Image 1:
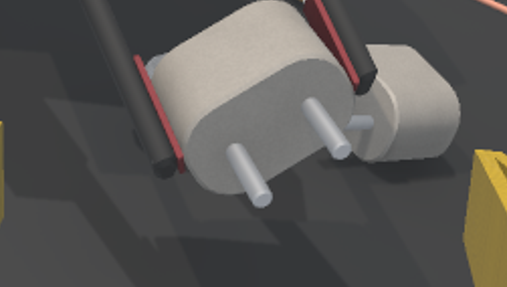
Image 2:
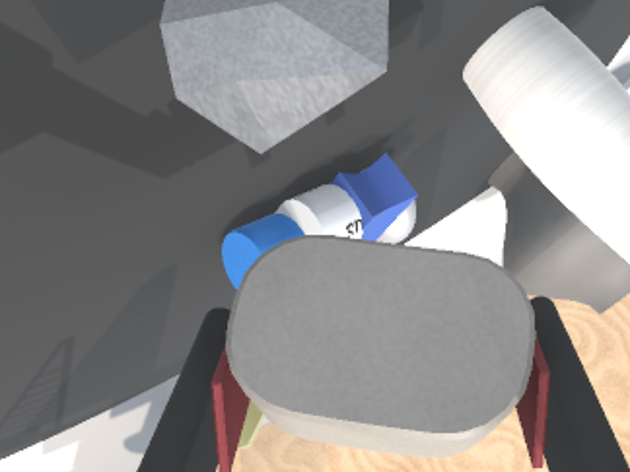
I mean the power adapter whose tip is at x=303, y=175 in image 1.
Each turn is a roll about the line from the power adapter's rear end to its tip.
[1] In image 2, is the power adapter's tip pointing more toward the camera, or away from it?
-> away
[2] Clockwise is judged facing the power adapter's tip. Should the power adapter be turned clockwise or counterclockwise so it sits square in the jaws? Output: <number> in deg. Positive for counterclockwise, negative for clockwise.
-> -10.6
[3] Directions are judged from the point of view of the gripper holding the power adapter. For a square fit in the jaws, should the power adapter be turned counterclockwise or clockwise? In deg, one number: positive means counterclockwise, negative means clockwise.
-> +10.6
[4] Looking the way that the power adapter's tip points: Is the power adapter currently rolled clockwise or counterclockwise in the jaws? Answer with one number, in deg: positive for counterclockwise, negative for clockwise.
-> -10.6
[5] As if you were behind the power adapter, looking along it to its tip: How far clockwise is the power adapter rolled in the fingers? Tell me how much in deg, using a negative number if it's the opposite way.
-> +10.6
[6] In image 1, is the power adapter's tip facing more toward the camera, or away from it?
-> toward
